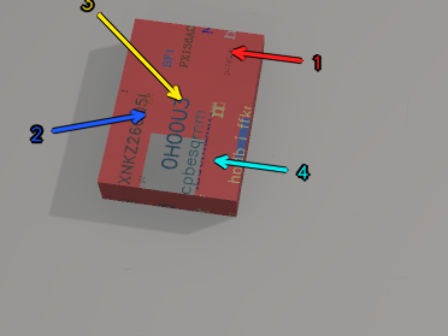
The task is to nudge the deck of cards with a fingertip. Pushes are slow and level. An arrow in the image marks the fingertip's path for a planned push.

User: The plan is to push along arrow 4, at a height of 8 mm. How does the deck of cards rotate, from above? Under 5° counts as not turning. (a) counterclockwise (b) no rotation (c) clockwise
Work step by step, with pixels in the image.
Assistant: The push goes from (285, 169) to (216, 160).
In the image, it goes mostly left.
The center of mass is at (184, 115).
The push's line passes below the center of mass.
Pushing left, below the center of mass, turns it clockwise.
Answer: c
